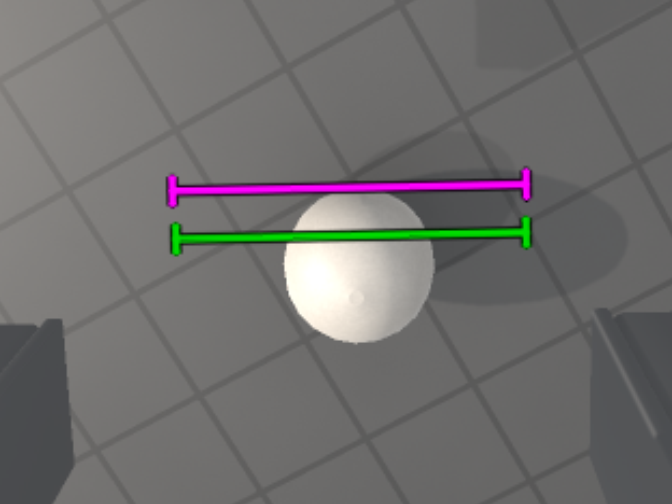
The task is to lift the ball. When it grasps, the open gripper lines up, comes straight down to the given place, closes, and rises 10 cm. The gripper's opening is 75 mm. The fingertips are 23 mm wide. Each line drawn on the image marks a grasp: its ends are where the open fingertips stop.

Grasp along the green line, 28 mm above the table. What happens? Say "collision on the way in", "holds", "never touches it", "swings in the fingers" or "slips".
slips
